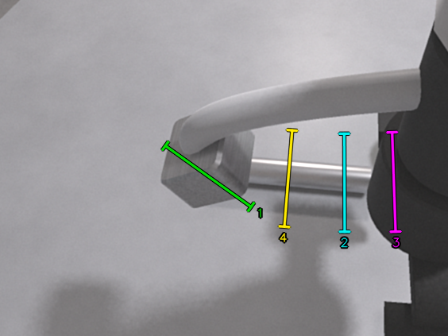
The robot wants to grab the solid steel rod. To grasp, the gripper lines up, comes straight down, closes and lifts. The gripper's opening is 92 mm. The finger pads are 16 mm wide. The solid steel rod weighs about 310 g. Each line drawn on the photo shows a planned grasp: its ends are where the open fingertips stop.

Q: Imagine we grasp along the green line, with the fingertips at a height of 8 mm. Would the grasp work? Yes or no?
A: No
